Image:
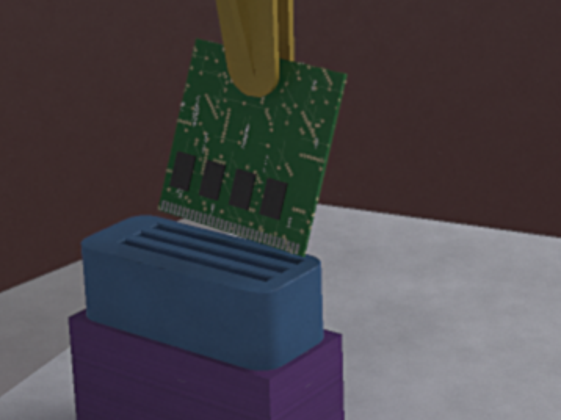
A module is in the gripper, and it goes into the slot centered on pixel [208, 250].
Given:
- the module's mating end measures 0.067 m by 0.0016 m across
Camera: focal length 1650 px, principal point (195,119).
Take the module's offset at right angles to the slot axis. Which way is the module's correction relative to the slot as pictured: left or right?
Left
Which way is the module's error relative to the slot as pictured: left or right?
Right
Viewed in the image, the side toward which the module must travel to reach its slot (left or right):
Left
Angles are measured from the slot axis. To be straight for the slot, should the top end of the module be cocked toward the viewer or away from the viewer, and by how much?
Toward the viewer, 13°
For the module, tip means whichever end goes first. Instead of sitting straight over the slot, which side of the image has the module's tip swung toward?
Left
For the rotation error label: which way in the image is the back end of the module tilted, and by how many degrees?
Right, 15°
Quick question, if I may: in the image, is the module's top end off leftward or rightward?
It is off 15° rightward.
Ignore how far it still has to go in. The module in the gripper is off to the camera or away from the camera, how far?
To the camera, 7.5 mm.
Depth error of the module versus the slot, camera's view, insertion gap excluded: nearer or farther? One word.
nearer
